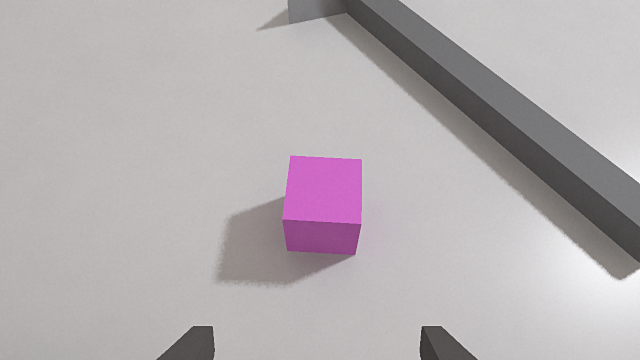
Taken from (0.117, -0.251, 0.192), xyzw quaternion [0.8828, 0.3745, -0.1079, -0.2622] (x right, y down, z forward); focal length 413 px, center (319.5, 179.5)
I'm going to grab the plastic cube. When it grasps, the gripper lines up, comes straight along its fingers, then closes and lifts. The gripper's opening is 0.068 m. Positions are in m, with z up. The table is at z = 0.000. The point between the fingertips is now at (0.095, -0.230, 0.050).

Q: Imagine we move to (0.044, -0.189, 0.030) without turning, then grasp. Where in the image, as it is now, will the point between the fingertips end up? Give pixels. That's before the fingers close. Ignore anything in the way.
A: (303, 197)

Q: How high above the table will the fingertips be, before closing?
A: 0.030 m

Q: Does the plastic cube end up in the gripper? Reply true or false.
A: true
